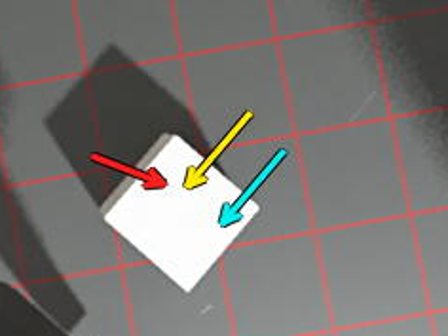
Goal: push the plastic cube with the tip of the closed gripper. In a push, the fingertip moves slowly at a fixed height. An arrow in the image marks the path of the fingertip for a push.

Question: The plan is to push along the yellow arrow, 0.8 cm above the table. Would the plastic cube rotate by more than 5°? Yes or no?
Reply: No
